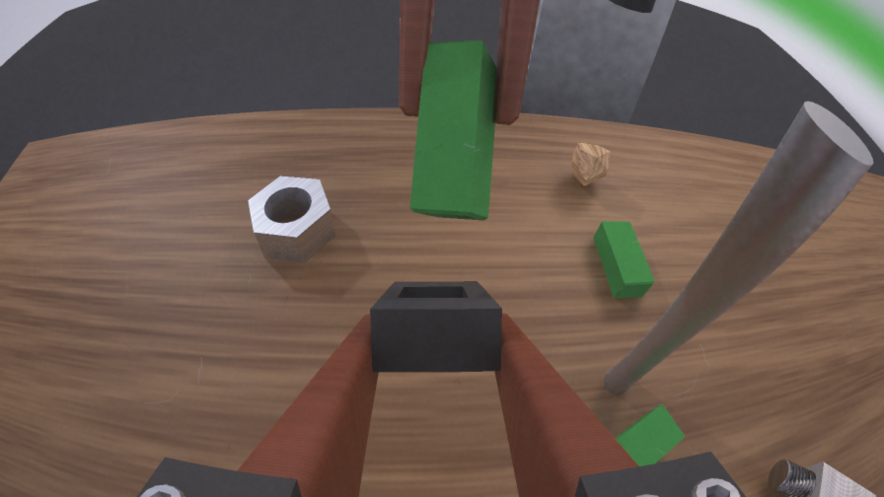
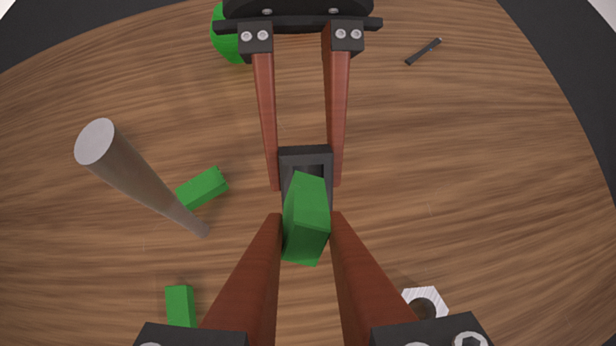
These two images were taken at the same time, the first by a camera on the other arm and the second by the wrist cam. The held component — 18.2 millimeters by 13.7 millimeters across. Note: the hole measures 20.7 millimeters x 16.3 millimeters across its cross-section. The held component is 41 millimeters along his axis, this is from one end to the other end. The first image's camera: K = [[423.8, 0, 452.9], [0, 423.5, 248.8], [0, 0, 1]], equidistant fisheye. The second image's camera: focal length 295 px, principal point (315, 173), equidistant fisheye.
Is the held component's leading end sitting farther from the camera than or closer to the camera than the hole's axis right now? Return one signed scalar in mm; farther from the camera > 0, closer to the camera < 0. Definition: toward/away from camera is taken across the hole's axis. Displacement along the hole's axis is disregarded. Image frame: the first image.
-6
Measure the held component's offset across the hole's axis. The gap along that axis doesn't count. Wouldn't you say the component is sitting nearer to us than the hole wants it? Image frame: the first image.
Yes
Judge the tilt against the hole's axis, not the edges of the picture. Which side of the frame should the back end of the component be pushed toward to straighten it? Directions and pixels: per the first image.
Left
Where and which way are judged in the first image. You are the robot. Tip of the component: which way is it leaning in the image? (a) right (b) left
b
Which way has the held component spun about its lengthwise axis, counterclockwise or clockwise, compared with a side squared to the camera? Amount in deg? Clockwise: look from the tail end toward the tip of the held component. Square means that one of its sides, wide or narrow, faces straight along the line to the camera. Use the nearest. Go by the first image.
Clockwise, 17.5°
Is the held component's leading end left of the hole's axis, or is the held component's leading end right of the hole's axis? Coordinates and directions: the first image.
Right
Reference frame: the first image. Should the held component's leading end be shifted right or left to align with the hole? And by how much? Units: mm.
Left, 4 mm
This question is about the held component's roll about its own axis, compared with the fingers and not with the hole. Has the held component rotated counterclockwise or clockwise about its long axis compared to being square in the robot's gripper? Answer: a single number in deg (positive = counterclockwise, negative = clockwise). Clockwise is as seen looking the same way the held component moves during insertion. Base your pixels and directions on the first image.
-19.2
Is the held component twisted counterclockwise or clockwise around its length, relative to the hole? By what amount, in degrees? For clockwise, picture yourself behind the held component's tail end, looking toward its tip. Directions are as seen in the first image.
Clockwise, 19.4°
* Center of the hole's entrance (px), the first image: (433, 291)
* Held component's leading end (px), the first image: (451, 216)
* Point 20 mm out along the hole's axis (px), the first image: (432, 211)
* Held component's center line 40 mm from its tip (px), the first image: (464, 58)
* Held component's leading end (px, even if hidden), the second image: (303, 190)
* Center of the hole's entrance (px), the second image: (308, 182)
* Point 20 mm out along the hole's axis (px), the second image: (313, 202)
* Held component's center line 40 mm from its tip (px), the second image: (305, 245)
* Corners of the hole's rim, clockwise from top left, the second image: (292, 166), (323, 164), (323, 198), (294, 200)
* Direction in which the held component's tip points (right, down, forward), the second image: [-0.05, -0.43, 0.90]
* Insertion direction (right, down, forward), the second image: [-0.13, -0.43, 0.89]
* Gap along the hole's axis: 19 mm
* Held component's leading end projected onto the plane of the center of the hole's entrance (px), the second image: (300, 173)
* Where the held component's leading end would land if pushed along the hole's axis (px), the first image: (451, 295)
